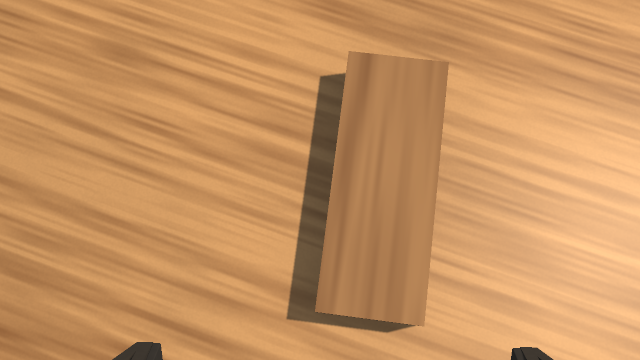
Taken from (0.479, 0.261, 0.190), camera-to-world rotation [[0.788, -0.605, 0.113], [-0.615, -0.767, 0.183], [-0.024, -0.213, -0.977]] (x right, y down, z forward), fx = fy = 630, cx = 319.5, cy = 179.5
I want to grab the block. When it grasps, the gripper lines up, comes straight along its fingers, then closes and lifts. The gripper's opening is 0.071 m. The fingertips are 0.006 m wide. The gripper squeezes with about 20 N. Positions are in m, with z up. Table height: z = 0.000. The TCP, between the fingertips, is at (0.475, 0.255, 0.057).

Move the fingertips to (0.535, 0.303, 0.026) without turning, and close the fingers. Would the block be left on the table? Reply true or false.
true

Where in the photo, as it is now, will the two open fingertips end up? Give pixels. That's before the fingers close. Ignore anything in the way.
(271, 66) and (528, 67)
